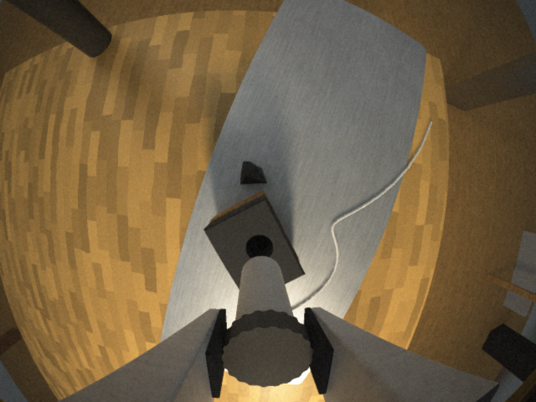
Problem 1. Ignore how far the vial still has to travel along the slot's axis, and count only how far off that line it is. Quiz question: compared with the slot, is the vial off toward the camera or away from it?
Toward it
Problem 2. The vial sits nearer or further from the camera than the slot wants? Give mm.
Nearer, 3.7 mm.
